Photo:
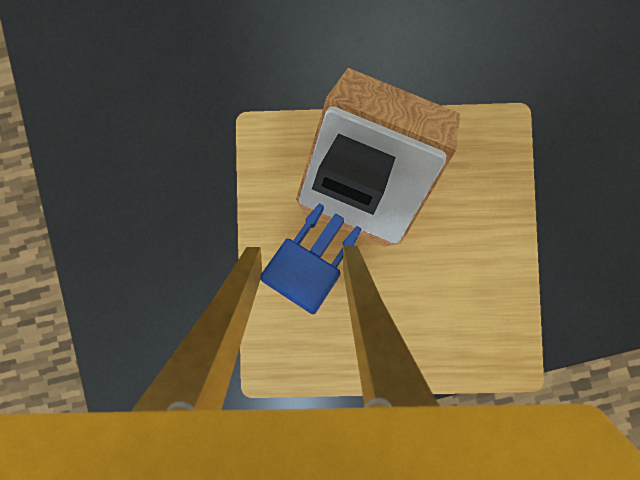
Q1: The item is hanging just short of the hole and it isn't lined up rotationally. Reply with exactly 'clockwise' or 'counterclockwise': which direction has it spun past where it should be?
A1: counterclockwise
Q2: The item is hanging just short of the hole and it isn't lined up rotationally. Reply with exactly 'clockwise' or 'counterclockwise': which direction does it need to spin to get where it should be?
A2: clockwise
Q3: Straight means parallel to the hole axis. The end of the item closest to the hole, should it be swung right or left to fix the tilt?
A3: It should be swung left.
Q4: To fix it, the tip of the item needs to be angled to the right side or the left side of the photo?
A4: It needs to be angled to the left side.
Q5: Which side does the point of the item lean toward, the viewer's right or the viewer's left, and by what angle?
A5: The viewer's right, 10°
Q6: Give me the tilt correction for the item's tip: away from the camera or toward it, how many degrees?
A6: Away from the camera, 32°
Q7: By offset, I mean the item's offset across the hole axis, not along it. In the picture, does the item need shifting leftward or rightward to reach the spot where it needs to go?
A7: It needs shifting leftward.
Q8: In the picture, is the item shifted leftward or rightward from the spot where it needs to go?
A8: It's shifted rightward.
